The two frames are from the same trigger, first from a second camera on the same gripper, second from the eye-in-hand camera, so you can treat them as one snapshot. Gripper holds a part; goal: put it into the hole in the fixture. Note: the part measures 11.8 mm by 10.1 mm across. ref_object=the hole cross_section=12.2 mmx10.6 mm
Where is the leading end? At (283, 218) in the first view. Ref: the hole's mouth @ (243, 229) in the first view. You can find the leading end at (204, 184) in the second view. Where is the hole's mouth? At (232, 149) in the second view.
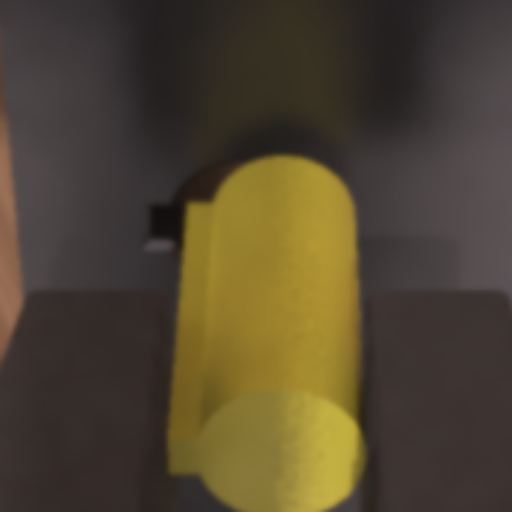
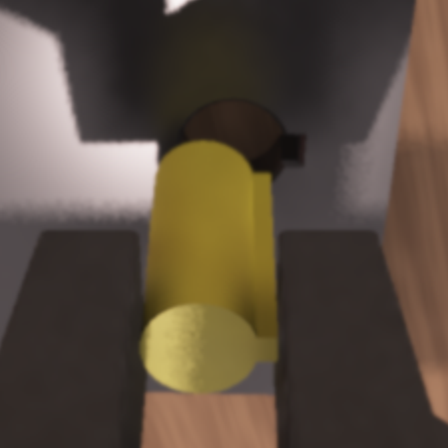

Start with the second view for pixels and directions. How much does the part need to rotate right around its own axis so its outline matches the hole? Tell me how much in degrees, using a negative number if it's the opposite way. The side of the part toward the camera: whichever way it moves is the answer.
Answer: 1.7

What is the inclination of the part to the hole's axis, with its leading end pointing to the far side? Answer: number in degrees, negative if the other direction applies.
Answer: 0.0

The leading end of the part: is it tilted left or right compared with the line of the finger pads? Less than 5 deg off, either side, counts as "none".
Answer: none

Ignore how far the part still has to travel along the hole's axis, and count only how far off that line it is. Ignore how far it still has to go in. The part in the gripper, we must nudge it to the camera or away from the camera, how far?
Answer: To the camera, 2.6 mm.

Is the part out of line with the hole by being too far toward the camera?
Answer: No

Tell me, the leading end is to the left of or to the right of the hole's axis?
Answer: Left

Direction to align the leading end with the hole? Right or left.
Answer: Right
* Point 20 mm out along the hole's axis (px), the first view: (236, 400)
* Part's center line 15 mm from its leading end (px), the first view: (282, 346)
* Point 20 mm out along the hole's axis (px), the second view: (233, 266)
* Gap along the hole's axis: 2.6 mm
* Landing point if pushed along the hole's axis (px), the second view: (204, 170)
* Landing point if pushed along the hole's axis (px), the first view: (283, 199)
